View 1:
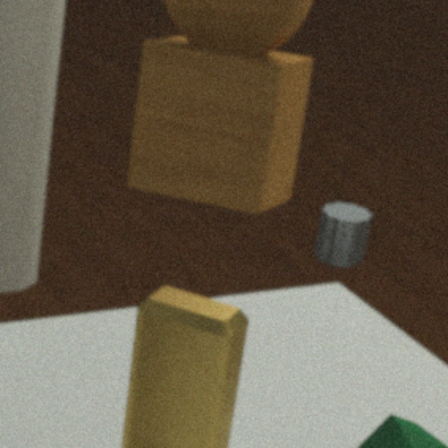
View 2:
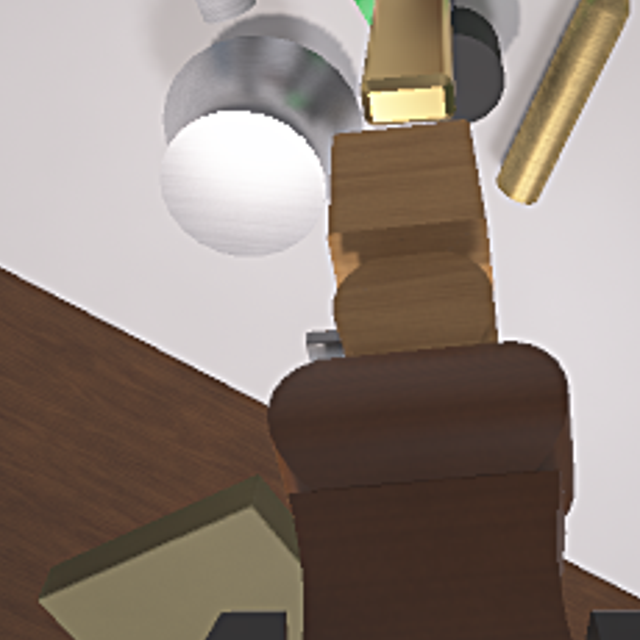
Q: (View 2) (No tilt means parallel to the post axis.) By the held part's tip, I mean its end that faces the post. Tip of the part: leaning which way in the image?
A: Left
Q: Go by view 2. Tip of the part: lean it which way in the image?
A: Right
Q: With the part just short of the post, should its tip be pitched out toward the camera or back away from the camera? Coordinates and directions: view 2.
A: Back away from the camera
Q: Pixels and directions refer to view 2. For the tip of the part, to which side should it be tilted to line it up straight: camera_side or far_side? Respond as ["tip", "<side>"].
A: ["tip", "far_side"]
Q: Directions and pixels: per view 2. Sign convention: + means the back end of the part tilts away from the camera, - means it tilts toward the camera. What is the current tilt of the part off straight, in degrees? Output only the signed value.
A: +8
